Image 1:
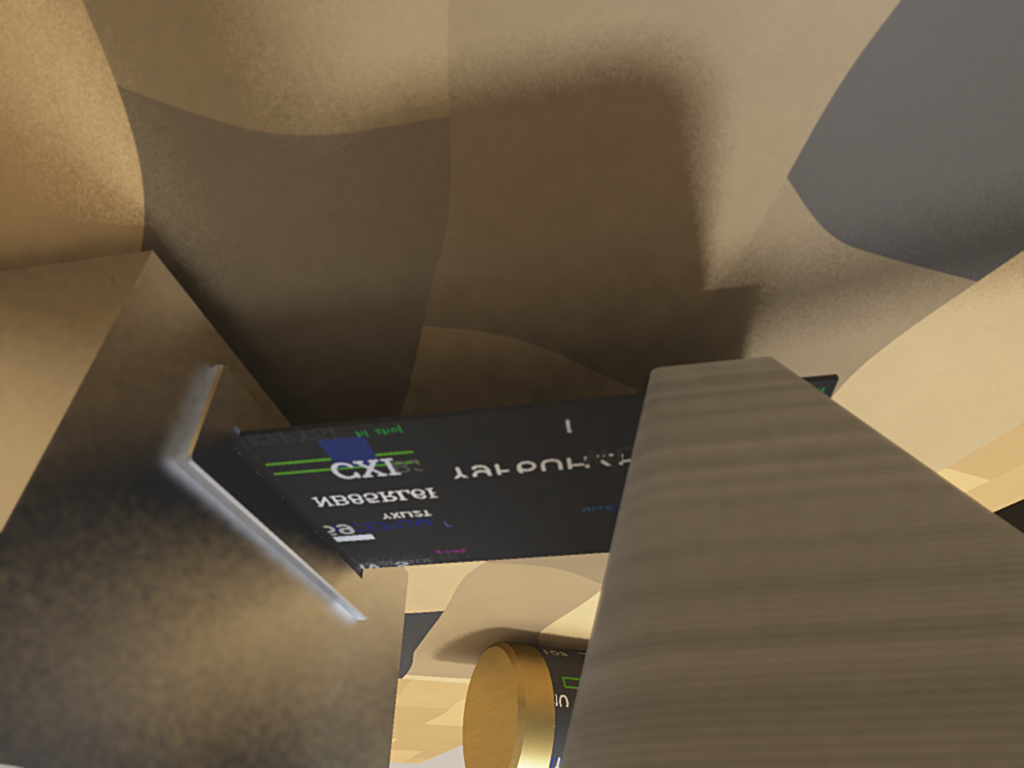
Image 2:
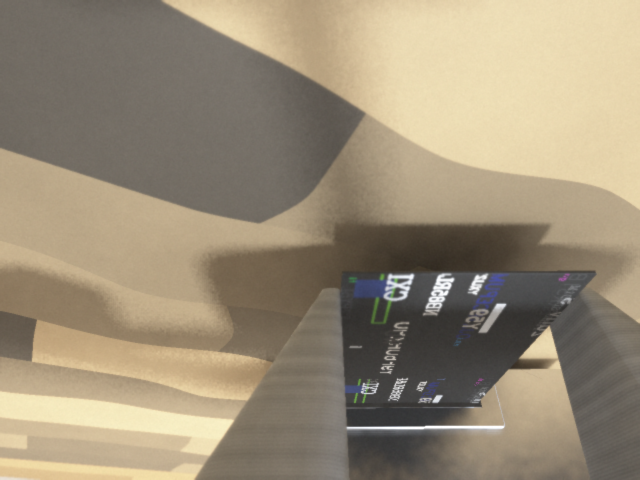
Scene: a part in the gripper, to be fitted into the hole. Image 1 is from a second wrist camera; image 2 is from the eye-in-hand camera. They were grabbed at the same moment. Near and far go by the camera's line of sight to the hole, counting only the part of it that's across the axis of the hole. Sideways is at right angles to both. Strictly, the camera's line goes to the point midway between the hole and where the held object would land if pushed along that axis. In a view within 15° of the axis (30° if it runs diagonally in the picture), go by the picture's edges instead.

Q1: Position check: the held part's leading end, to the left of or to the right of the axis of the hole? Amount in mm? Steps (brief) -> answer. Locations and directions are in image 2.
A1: Tip at (404, 401), hole at (405, 403)
Gap along the axis ≈ 0.2 mm
Pushed straight in, it lands at (404, 401)
Its miss has a component of 1.2 px to the left
Scale that way ≈ 2.88 px/mm
Offset = 1.2 / 2.88 = 0.4 mm
=> Left, 0.4 mm
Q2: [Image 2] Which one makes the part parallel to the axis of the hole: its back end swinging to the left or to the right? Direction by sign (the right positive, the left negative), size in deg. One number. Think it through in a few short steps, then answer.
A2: Tip at (404, 401)
50 mm back along its center line: (433, 344)
If it were straight, that would be at (433, 344)
The difference has a component of 0.3 px to the right
At about 3.81 px/mm, that's 0.3 / 3.81 = 0.1 mm
Its back end leans asin(0.1 / 50) = 0° that way
=> 0
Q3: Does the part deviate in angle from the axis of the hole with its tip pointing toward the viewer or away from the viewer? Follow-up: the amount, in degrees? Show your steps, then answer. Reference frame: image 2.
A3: Tip at (404, 401)
50 mm back along its center line: (433, 344)
If it were straight, that would be at (433, 344)
The difference has a component of 0.1 px away from the viewer
At about 3.19 px/mm, that's 0.1 / 3.19 = 0.0 mm
Its back end leans asin(0.0 / 50) = 0° that way
=> 0°
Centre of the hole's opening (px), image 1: (310, 516)
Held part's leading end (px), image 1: (311, 512)
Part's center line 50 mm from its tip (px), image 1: (582, 491)
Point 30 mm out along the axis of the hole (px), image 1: (469, 503)
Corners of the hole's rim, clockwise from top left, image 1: (235, 428), (363, 566), (361, 576), (231, 442)
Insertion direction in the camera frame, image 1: [-0.99, 0.10, 0.12]
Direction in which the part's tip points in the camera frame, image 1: [-0.99, 0.10, 0.12]
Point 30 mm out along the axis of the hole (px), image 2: (420, 373)
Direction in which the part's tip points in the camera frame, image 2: [-0.01, 0.61, 0.79]
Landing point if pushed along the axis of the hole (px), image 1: (310, 512)
